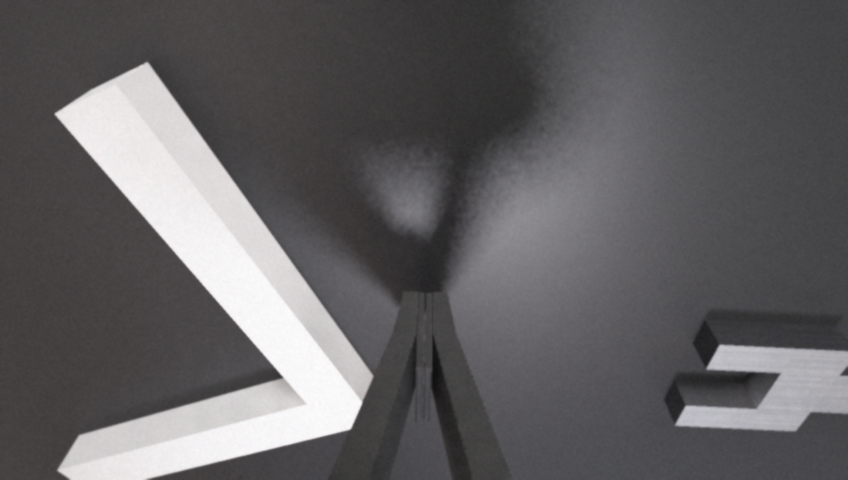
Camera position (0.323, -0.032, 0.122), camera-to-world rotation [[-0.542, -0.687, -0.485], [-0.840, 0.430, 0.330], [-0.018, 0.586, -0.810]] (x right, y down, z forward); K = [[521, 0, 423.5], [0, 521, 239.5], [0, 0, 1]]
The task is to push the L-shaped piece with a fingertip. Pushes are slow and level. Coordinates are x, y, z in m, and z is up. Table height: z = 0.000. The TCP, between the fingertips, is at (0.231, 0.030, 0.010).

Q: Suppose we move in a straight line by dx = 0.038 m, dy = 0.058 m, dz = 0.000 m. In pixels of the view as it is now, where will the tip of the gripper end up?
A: (194, 315)

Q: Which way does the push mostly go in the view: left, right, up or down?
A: left

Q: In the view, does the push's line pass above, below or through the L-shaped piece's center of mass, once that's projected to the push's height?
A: Above it

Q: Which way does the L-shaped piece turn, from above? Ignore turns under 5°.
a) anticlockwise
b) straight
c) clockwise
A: a
